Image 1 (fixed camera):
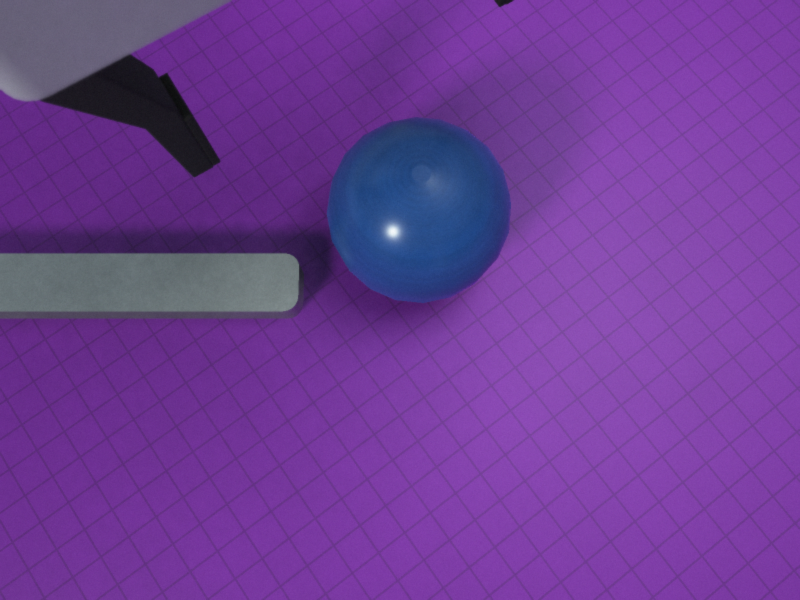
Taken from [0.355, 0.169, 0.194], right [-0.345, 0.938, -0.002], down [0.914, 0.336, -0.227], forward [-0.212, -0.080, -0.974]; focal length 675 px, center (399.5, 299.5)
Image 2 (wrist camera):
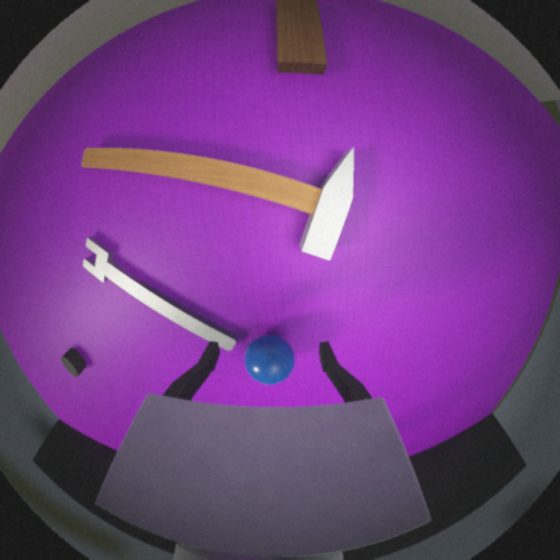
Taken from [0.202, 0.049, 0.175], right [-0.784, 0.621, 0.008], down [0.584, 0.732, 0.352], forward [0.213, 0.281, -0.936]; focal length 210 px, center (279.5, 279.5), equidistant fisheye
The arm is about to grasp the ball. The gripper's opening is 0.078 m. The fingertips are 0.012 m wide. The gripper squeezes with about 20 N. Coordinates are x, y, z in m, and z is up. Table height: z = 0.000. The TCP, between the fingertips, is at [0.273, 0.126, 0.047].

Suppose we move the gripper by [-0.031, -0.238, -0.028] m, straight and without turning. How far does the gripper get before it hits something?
All the way

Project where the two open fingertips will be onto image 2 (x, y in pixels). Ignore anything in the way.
[101, 125] and [166, 98]

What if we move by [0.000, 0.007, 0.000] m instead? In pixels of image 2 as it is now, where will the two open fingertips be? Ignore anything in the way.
[225, 352] and [323, 352]

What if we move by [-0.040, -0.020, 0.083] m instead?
[201, 401] and [405, 390]

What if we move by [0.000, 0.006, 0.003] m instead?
[224, 354] and [323, 354]
